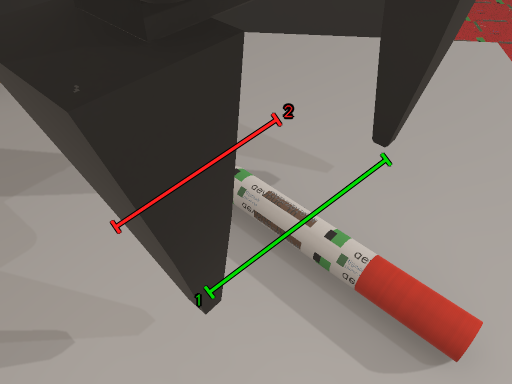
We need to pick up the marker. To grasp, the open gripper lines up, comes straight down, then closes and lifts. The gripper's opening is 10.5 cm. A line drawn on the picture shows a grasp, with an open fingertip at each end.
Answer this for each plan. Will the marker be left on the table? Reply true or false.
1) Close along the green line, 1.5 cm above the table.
true
